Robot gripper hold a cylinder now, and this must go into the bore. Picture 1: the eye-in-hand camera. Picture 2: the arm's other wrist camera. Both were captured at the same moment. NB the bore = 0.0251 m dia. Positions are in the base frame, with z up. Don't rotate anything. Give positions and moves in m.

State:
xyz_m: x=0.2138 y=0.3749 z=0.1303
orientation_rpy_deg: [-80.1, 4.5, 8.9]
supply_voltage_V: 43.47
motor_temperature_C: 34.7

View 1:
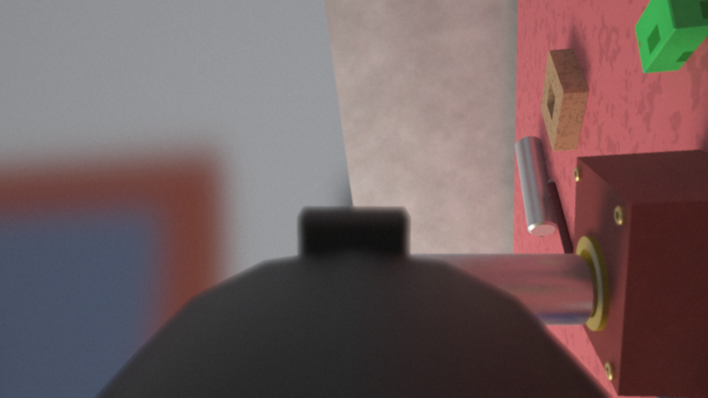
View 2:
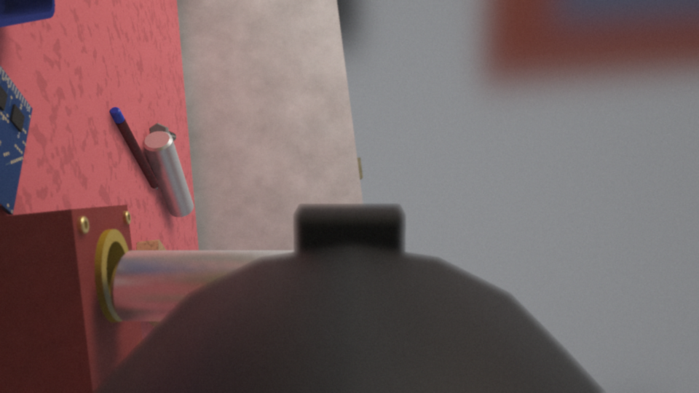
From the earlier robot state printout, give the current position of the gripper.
x=0.2138 y=0.3749 z=0.1303
